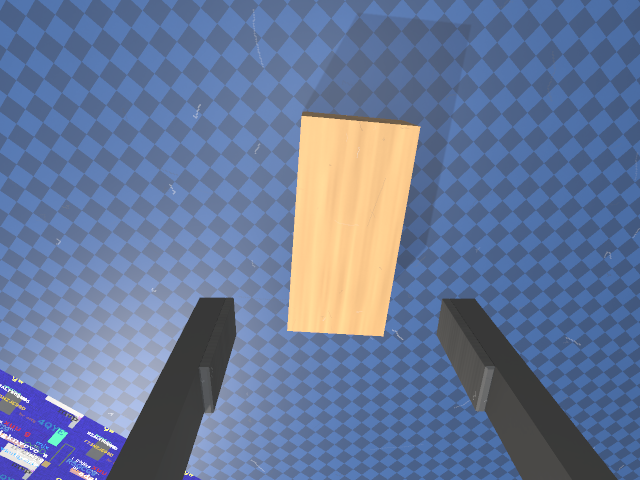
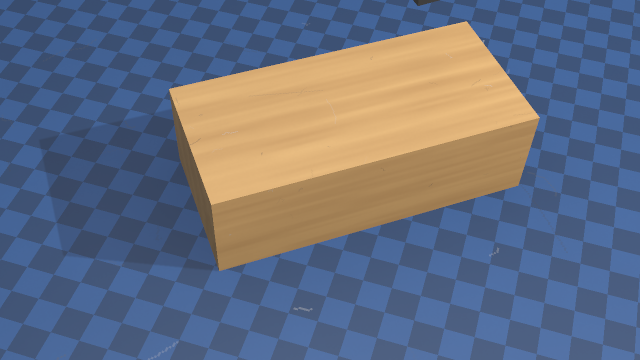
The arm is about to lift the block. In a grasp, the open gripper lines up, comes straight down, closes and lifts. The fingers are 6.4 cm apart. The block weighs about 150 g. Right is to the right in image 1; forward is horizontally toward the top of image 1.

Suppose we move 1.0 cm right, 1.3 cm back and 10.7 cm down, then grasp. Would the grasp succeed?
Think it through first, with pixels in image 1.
Open fingertips: [287, 234] and [396, 235]
Their height above the table: 1.4 cm
Way in: clear.
The fingers overlap it by 2.3 cm from their tips.
Width at the pads: 5.6 cm
Once gripped, the pads press on it head-on.
Weight: about 150 g
Center of mass: [344, 227], 0.7 cm horizontally from the middle of where it's gripped
The pads can hold that.
Answer: Yes.
